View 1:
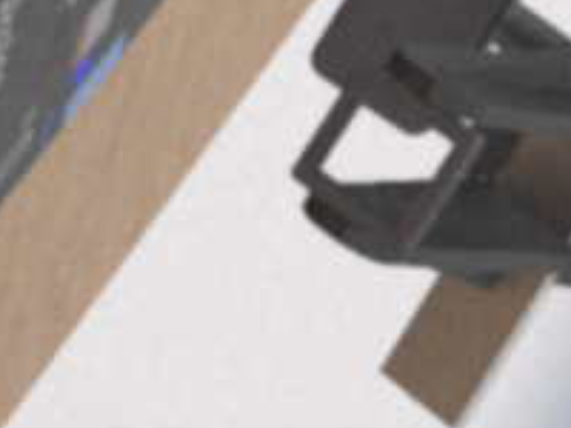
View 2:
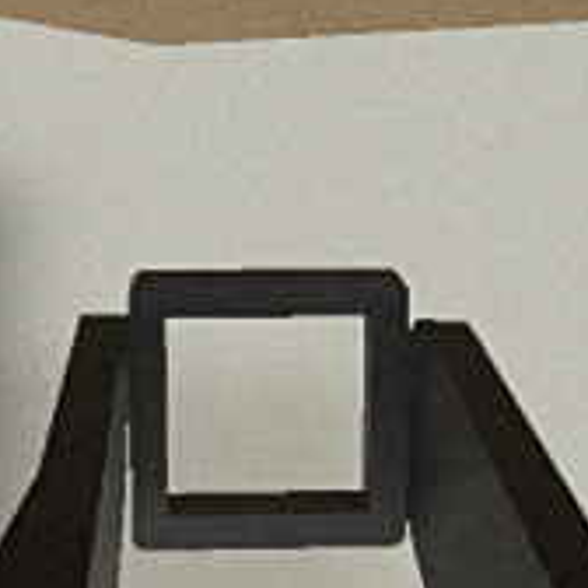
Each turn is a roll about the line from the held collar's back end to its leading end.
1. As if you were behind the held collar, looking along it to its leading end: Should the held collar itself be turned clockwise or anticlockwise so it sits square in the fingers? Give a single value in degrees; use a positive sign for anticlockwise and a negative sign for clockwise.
-2
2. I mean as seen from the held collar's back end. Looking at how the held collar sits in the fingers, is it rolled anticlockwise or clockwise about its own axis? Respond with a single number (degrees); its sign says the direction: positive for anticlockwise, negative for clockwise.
2
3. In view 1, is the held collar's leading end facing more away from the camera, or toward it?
toward
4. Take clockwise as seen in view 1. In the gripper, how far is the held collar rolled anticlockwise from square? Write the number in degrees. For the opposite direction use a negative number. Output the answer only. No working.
-2
